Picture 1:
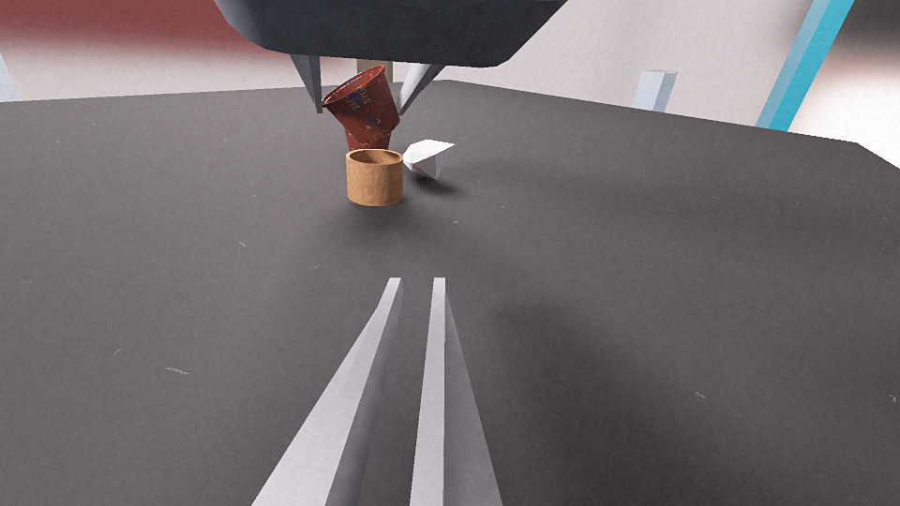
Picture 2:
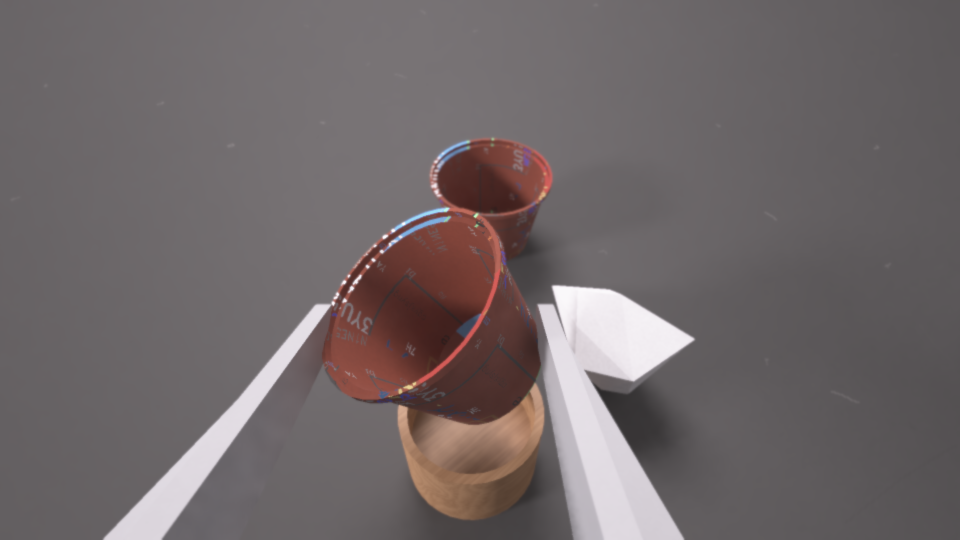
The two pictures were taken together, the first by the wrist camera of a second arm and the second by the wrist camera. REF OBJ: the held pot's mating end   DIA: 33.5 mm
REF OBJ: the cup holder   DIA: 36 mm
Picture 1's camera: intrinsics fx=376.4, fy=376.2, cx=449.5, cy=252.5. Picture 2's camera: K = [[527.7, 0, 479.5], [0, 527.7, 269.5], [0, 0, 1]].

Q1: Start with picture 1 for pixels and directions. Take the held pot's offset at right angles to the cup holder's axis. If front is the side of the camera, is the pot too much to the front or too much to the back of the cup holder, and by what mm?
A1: Too much to the back, 5 mm.
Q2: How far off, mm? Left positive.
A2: -3 mm
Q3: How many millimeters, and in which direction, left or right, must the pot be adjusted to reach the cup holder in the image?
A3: 3 mm, left
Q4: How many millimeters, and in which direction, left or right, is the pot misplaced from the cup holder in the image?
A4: 3 mm, right
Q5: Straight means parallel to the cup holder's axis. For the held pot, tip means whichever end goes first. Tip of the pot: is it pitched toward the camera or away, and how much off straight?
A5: Away, 6°
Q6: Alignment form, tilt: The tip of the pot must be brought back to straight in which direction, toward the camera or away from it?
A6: The tip must be brought back 6° toward the camera.
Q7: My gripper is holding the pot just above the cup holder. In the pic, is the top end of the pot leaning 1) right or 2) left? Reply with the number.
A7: 2
